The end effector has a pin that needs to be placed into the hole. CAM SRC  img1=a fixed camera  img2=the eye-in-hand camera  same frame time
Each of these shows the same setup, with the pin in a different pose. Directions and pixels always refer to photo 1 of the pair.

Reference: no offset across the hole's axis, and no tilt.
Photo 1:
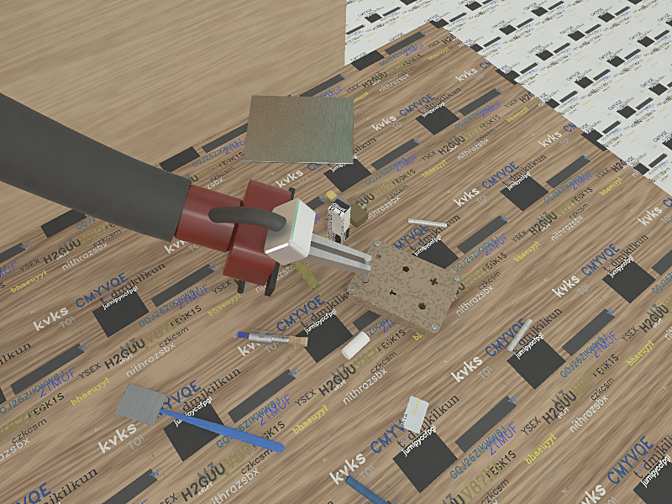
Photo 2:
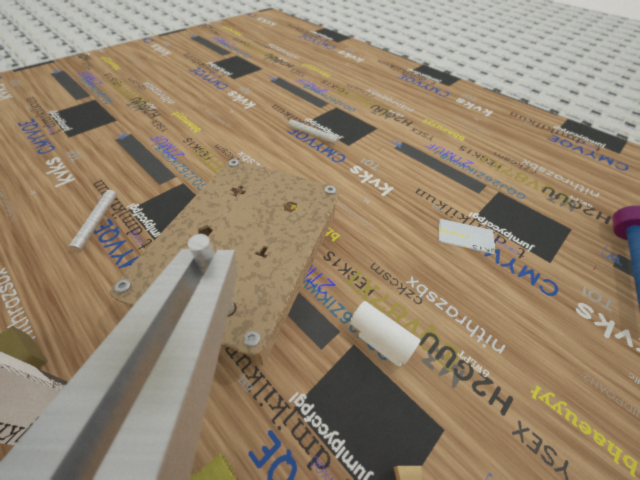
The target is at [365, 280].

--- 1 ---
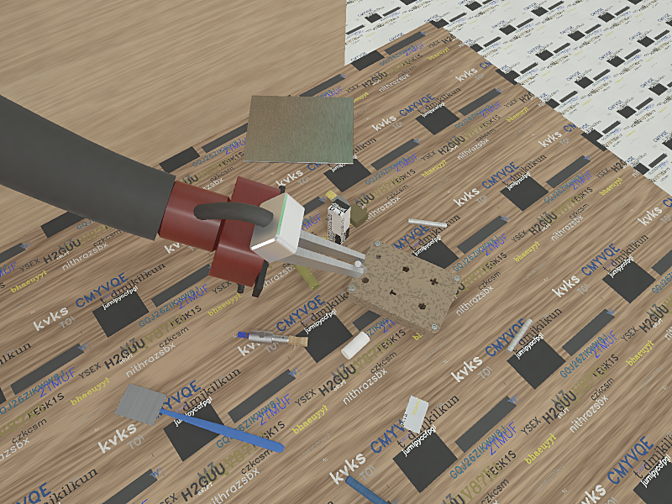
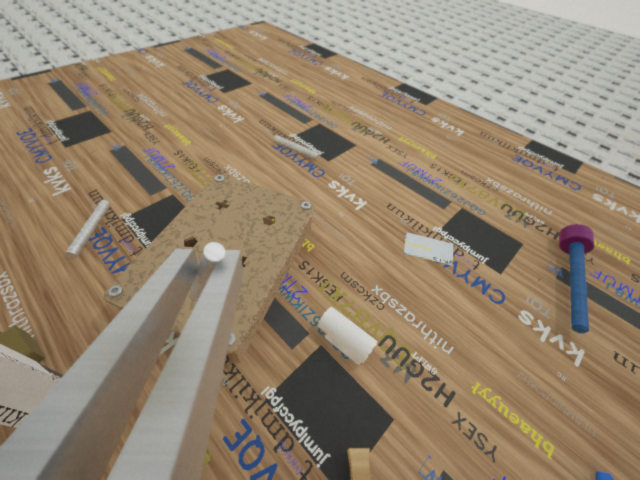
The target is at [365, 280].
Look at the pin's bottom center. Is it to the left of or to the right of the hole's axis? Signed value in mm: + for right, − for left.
-2.0
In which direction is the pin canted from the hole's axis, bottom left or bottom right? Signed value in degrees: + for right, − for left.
+9
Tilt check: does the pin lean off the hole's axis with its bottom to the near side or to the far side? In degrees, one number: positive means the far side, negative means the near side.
+23
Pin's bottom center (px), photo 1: [364, 270]
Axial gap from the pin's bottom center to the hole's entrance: 20.6 mm

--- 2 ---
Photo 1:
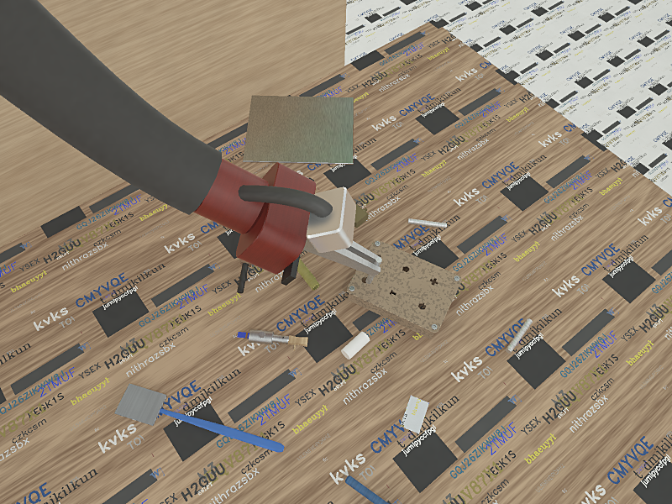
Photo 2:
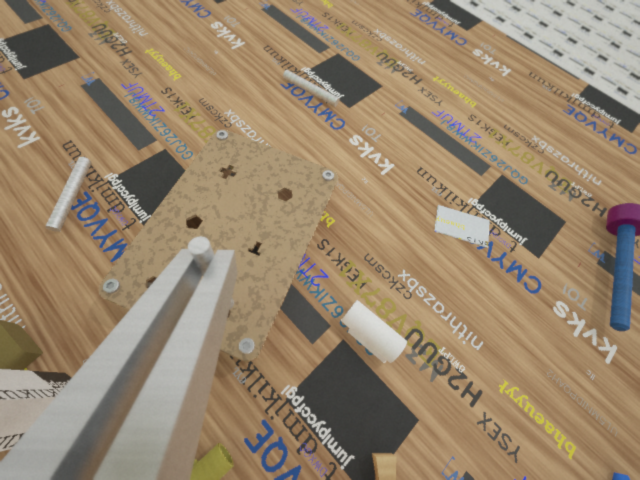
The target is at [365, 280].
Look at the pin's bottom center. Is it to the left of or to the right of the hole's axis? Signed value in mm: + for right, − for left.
+3.6
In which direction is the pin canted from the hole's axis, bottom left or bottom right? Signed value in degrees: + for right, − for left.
-9
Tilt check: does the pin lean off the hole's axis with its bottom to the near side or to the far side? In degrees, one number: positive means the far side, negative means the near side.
-3
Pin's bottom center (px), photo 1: [368, 281]
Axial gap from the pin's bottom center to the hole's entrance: 1.0 mm

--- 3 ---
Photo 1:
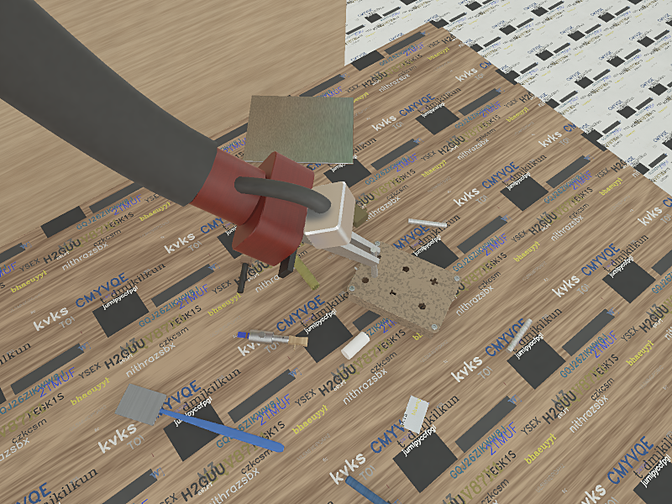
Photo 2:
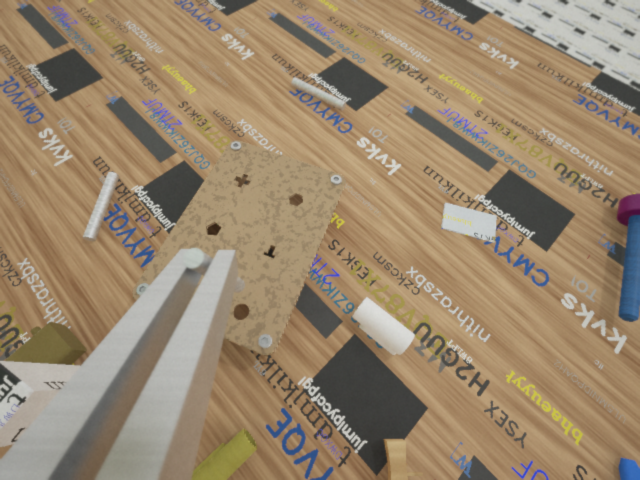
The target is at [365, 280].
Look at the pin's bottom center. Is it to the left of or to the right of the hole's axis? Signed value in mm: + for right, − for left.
+8.8
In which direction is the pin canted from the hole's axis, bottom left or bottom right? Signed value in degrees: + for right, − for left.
+5
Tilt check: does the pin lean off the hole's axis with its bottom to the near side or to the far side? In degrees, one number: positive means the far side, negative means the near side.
-5
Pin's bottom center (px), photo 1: [374, 275]
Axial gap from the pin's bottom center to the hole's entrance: 12.0 mm

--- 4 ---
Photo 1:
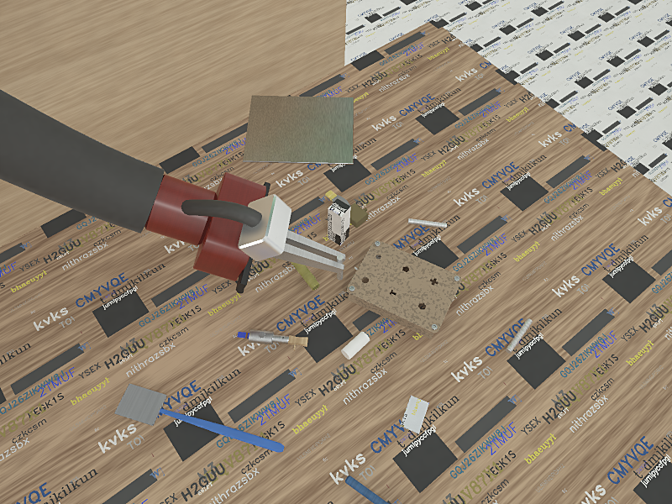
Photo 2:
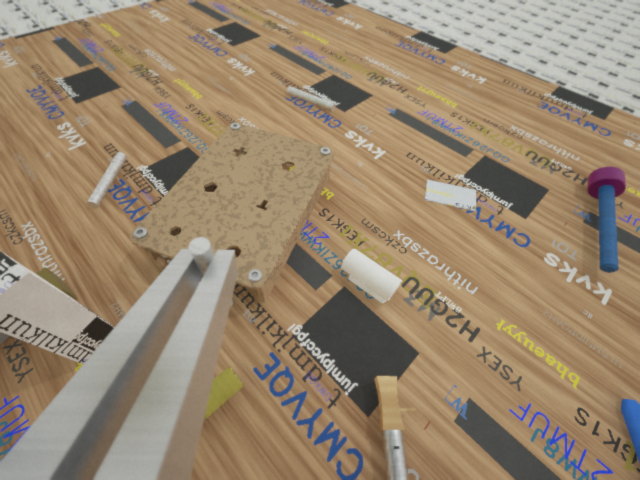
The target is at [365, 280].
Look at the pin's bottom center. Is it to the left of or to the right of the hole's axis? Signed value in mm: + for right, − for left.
-26.5
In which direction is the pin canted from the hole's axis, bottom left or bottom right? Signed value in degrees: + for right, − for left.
+1
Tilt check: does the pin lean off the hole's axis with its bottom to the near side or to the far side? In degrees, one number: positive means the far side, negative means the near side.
+2
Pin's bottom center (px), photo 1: [339, 277]
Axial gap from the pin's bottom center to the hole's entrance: 2.2 mm
